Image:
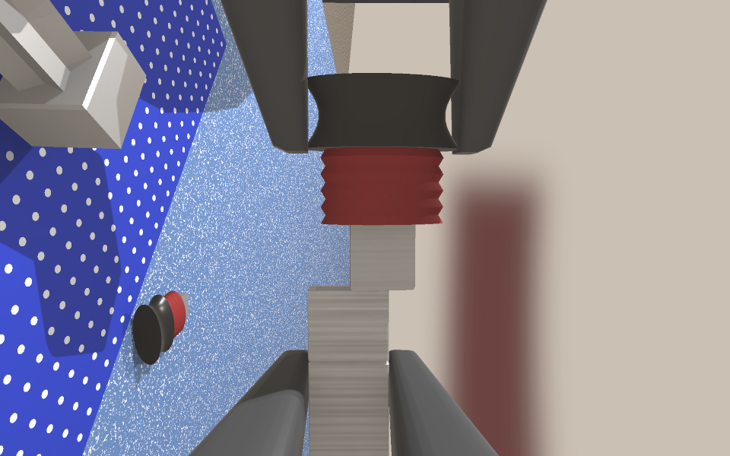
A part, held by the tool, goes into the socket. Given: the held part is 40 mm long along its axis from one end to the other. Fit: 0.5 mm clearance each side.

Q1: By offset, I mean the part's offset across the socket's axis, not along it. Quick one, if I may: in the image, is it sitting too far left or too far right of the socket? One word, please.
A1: right
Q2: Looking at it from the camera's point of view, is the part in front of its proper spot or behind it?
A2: front
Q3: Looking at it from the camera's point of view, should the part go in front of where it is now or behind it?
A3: behind
